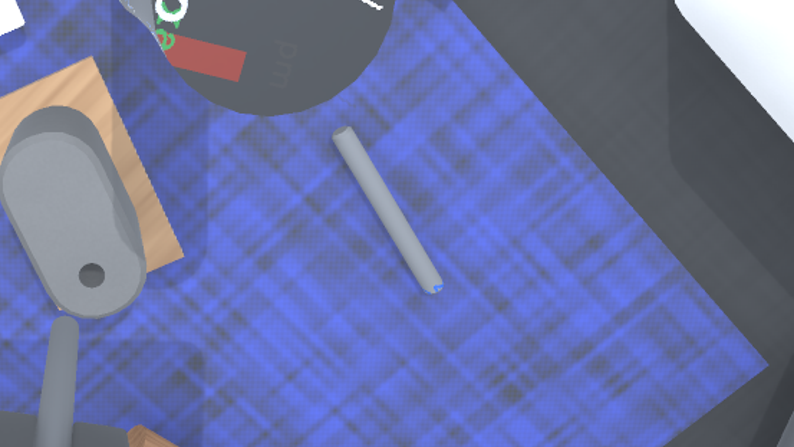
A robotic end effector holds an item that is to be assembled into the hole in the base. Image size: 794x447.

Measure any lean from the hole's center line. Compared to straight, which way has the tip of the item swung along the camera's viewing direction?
Away from the camera
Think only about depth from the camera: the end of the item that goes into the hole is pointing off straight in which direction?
Away from the camera
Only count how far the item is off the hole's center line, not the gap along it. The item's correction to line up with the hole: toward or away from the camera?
Toward
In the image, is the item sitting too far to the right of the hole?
No
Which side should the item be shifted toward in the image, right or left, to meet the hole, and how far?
Right, 5.1 mm
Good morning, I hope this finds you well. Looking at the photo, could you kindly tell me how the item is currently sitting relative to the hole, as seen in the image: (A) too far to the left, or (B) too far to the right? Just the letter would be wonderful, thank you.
A
